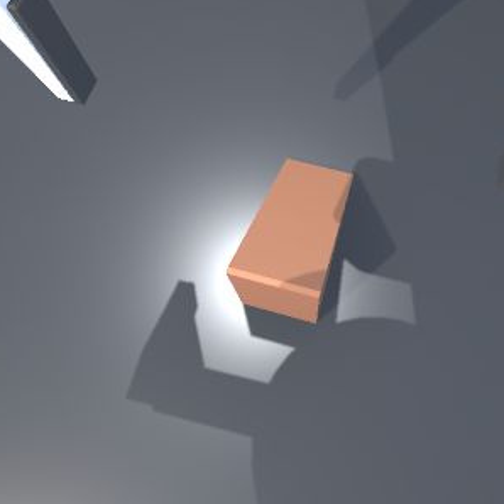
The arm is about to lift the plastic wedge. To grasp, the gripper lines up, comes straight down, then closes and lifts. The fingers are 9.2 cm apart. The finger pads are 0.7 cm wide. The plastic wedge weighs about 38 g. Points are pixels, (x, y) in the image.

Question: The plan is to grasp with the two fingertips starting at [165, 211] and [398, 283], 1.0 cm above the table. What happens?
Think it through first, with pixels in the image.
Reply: Way in: clear.
The fingers overlap it by 2.2 cm from their tips.
Width at the pads: 2.8 cm
Once gripped, the pads press on it head-on.
Weight: about 38 g
Center of mass: [293, 246], 0.1 cm horizontally from the middle of where it's gripped
The pads can hold that.
Answer: It's held firmly, and lifts cleanly.
